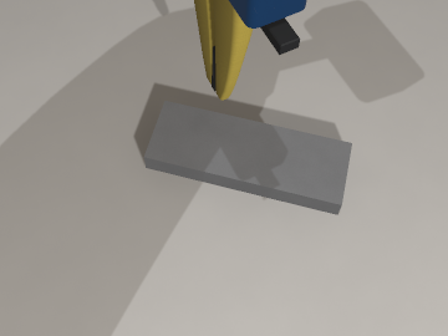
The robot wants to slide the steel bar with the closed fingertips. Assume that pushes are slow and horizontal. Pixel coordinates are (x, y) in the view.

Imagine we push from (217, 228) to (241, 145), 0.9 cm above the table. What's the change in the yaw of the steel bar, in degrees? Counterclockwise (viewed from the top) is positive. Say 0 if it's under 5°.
-28
